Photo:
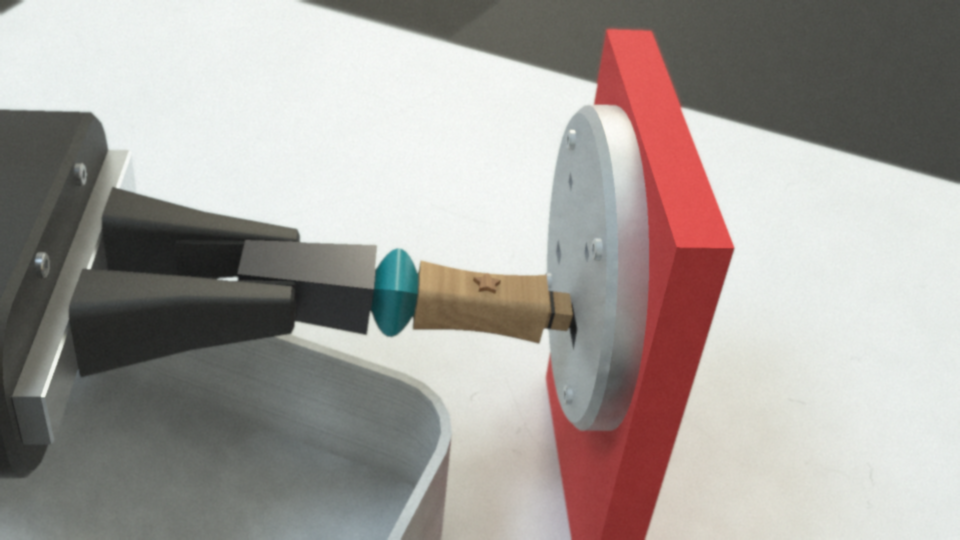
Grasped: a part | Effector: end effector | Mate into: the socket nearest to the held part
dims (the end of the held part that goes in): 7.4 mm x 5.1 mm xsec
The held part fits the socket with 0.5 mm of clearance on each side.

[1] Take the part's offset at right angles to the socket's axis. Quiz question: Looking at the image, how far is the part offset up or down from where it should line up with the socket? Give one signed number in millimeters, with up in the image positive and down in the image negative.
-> +3 mm
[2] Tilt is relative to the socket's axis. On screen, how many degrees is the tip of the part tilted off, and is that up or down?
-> 6°, down
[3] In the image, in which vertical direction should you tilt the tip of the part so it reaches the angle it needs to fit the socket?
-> Up
